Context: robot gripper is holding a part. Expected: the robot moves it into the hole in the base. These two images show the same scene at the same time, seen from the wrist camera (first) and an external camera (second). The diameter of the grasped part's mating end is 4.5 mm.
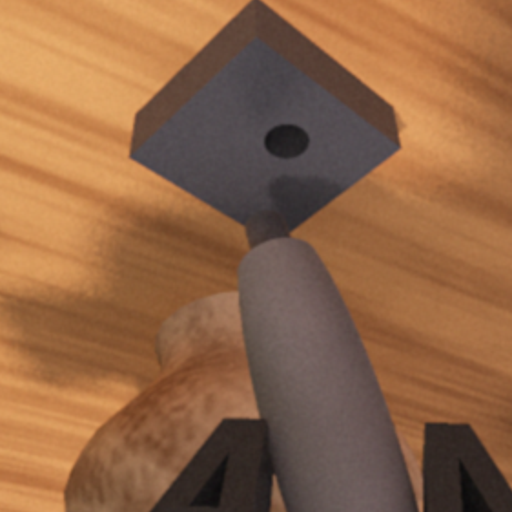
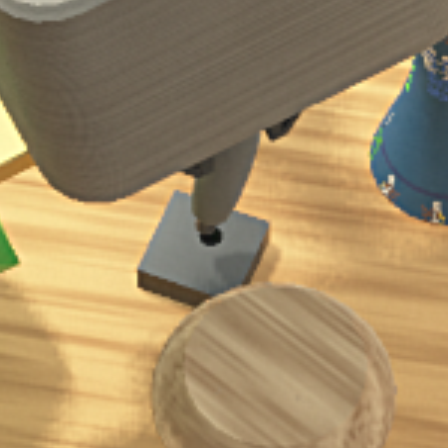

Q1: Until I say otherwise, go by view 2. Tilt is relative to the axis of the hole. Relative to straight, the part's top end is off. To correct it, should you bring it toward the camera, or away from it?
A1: toward
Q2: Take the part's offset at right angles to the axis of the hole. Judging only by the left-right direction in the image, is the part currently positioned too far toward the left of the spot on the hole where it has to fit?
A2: Yes
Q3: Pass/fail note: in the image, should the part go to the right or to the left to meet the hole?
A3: To the right
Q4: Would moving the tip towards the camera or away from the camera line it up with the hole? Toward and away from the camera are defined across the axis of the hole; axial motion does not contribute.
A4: Away
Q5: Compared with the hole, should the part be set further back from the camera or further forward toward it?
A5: Further back
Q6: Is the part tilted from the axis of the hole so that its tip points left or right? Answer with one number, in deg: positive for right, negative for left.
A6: -10
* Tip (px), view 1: (265, 224)
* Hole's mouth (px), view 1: (286, 141)
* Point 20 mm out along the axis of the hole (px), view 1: (294, 279)
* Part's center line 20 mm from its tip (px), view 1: (312, 378)
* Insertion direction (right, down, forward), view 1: [-0.08, -0.72, 0.68]
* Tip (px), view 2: (205, 226)
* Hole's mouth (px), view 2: (211, 236)
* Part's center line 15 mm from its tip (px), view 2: (219, 183)
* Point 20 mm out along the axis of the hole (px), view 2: (212, 184)
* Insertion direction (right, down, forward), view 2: [0.03, 0.38, 0.93]
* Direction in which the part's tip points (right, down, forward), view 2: [-0.15, 0.45, 0.88]
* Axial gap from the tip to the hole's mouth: 9.8 mm
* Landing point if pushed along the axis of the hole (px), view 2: (204, 251)
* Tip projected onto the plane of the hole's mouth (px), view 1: (263, 162)
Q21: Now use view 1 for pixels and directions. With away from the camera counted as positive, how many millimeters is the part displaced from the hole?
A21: 3.0 mm
